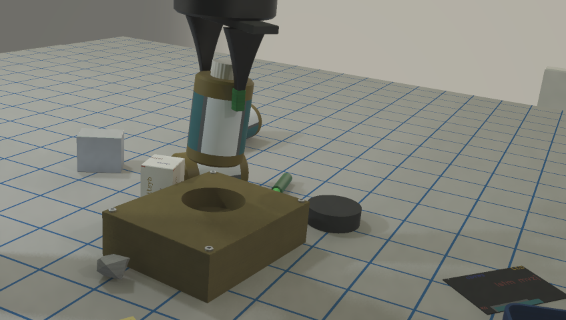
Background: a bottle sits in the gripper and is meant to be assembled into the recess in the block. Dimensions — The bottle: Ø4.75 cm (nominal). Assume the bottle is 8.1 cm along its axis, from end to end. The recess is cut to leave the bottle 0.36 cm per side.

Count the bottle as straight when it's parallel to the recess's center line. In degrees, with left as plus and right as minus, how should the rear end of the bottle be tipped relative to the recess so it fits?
+4°
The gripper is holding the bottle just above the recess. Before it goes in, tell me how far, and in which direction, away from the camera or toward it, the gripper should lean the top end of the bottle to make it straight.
2 degrees, toward the camera
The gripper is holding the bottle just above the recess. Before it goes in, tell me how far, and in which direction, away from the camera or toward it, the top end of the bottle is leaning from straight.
2 degrees, away from the camera
